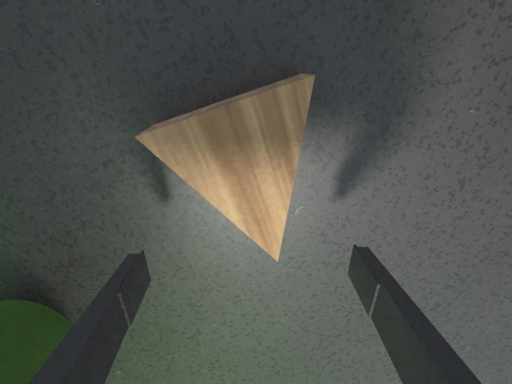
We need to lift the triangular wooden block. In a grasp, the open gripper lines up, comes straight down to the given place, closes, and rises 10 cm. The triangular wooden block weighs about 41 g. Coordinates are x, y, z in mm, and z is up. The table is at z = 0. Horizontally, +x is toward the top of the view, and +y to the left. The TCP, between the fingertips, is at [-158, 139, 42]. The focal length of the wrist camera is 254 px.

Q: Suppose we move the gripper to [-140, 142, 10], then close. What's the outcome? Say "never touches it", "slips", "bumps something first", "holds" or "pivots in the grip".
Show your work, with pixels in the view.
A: Open fingertips: [157, 192] and [327, 188]
Their height above the table: 10 mm
Way in: clear.
The fingers overlap it by 14 mm from their tips.
Width at the pads: 42 mm
Once gripped, the pads press on it about 25° from head-on.
Weight: about 41 g
Center of mass: [244, 160], 16 mm horizontally from the middle of where it's gripped
The pads can hold that.
Answer: holds
